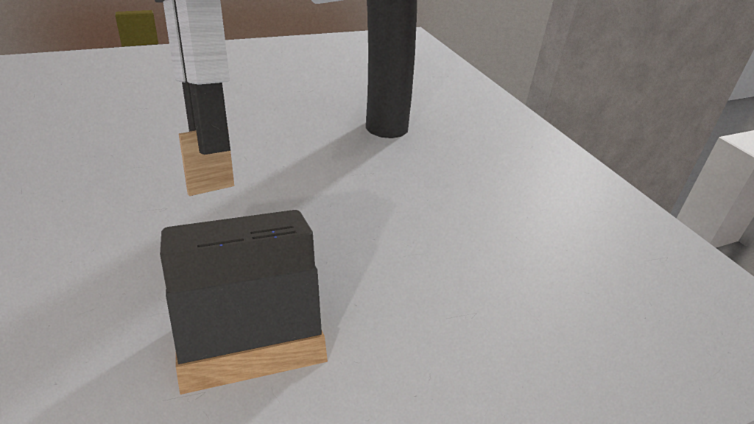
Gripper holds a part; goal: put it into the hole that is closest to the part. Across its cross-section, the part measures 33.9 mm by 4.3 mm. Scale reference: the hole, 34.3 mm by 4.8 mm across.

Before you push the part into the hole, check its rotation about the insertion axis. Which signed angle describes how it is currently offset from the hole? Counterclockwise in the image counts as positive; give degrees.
+16°
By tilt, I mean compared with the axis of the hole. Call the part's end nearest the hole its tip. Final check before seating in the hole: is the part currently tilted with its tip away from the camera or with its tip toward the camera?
It is tilted with its tip 5° away from the camera.
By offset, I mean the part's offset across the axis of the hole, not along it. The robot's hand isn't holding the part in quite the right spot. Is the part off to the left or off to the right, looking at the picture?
It's off to the left.
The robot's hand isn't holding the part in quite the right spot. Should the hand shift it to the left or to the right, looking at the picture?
It should shift it to the right.
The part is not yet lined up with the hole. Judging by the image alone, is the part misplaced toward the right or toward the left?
Toward the left
